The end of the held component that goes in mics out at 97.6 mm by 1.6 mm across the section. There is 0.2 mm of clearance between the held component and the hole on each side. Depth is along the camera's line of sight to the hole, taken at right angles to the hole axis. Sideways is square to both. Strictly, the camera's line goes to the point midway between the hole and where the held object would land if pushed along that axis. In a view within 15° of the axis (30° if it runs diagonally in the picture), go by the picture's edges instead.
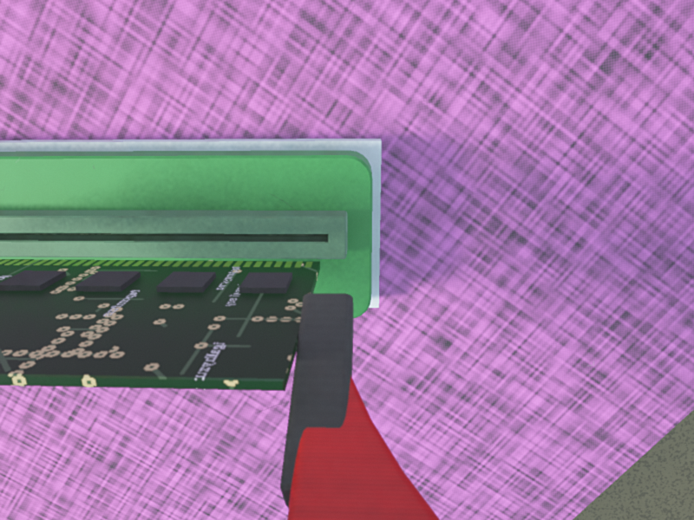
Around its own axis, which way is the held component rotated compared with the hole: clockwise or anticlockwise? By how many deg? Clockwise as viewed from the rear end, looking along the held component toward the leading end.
0 degrees
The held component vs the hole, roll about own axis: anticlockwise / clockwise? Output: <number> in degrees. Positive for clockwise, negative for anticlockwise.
0
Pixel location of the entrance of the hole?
[127, 237]
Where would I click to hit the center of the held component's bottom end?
[82, 263]
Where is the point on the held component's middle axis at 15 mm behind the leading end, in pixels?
[35, 289]
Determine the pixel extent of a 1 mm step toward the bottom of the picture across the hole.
4.3
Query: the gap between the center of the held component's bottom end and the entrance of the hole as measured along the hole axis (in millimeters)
20 mm
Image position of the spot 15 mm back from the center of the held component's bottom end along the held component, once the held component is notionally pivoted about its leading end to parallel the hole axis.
[36, 289]
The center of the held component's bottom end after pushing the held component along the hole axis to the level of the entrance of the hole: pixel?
[127, 237]
